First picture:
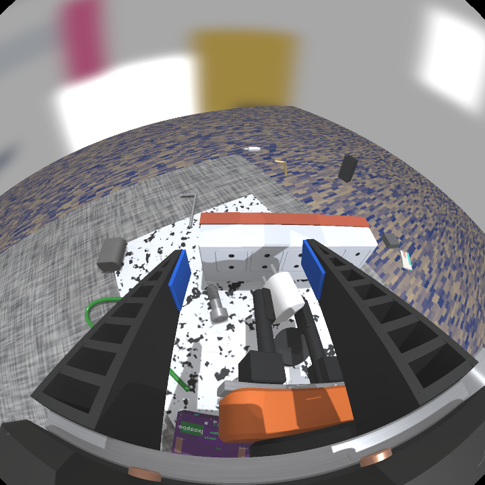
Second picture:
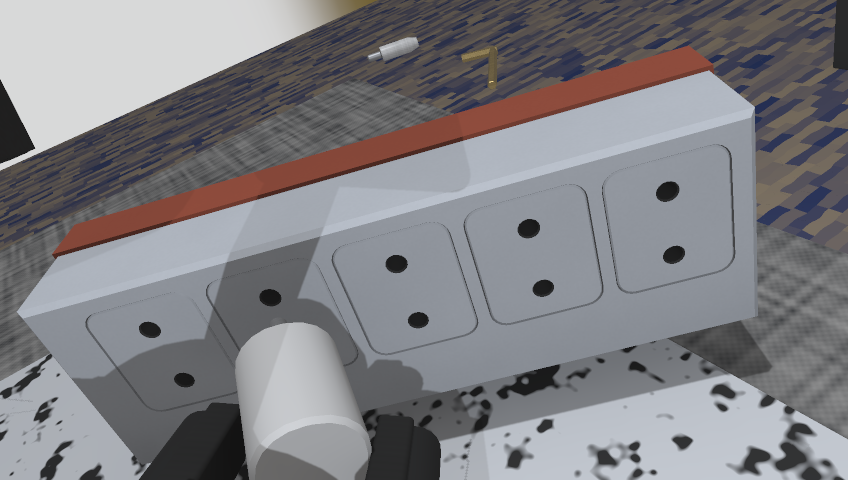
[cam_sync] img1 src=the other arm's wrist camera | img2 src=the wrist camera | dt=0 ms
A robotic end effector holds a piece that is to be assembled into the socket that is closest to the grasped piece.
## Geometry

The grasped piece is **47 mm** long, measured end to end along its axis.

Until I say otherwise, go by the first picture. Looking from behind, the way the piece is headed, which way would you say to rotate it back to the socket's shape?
Counterclockwise.
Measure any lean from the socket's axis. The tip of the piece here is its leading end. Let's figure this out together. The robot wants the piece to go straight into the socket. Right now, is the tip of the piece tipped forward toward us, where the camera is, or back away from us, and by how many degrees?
Forward toward us, 3.6 degrees.
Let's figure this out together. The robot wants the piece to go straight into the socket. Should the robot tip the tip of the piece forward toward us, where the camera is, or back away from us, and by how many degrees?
Back away from us, 3.6 degrees.
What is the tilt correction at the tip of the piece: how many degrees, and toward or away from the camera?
3.6° away from the camera
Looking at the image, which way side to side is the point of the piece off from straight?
Left
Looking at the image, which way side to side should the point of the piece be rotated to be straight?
Right
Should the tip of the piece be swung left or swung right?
It should be swung right.
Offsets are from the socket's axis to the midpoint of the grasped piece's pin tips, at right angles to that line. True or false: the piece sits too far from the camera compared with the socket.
True
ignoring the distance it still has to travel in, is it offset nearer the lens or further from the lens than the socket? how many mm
further from the lens, 1.0 mm
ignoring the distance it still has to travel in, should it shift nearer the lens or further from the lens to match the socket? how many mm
nearer the lens, 1.0 mm
